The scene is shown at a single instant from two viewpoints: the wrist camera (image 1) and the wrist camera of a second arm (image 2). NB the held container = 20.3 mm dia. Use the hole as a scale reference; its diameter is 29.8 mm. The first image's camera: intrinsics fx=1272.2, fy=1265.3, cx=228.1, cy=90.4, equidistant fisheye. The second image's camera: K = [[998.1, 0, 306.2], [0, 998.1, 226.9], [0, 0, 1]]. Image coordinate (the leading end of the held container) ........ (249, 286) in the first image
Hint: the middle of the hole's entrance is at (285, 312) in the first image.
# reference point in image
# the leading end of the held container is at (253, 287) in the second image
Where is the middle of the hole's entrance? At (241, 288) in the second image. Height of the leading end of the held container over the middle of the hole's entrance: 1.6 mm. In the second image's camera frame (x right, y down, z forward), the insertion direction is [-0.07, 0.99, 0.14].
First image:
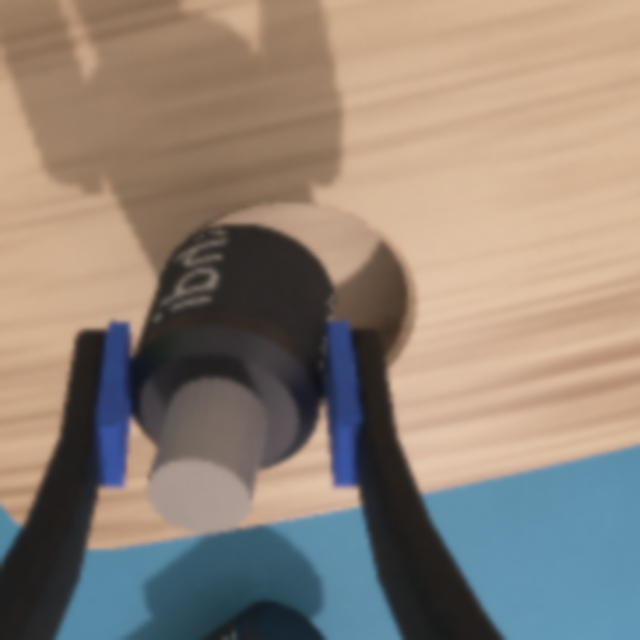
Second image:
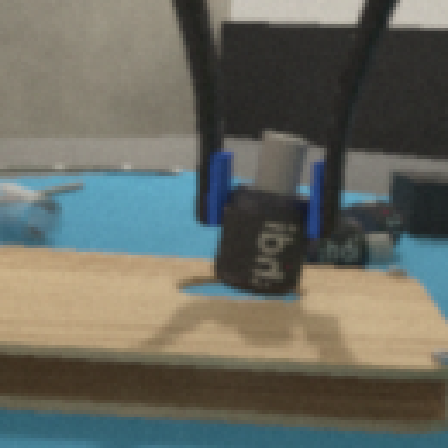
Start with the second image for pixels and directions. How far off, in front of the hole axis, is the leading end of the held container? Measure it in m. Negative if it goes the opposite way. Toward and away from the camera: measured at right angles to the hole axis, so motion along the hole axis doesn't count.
0.0060

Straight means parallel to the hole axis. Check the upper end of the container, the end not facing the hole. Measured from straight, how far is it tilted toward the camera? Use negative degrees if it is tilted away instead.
1.6°

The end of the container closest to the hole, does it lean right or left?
It leans left.
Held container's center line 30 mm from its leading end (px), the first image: (206, 462)
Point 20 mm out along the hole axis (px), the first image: (292, 422)
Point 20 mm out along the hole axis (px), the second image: (246, 203)
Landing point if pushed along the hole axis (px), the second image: (253, 294)
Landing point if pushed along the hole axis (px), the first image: (249, 279)

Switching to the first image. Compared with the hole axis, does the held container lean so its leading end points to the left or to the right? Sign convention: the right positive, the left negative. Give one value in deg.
8.8
